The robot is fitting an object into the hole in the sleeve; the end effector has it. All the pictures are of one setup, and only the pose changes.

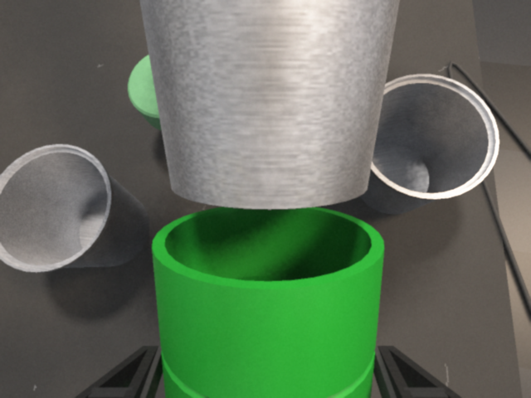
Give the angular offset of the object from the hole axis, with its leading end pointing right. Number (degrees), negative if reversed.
0

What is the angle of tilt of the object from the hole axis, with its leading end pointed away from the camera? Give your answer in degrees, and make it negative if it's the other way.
0
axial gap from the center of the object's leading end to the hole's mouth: 11.0 mm

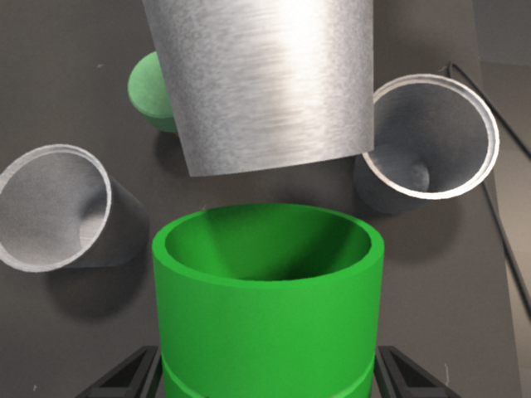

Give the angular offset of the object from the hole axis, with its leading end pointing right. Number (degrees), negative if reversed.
8

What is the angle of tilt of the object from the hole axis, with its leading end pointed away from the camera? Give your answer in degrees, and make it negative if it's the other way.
-7
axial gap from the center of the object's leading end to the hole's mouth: 14.3 mm

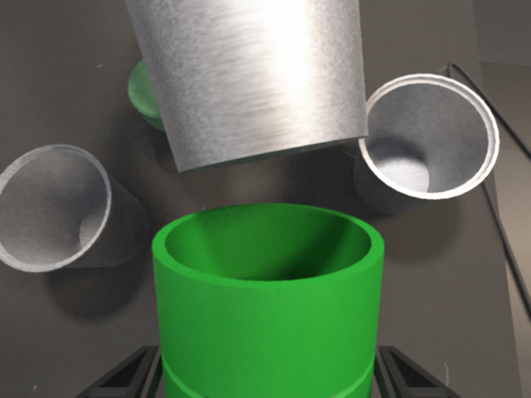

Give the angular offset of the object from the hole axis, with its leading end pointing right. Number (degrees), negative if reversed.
11

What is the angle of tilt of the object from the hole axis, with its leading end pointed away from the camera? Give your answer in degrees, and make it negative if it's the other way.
-10
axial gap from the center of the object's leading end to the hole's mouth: 15.9 mm

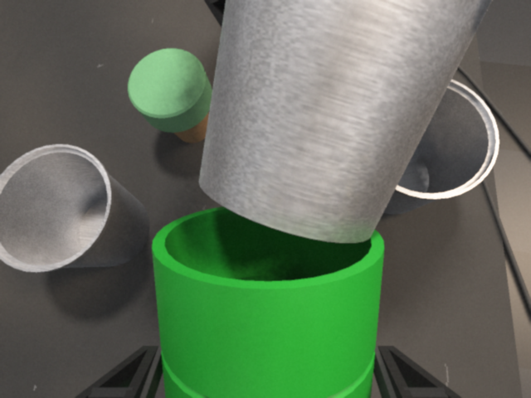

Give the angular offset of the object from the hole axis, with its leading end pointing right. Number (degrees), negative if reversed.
-16
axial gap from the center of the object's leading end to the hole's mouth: 5.5 mm
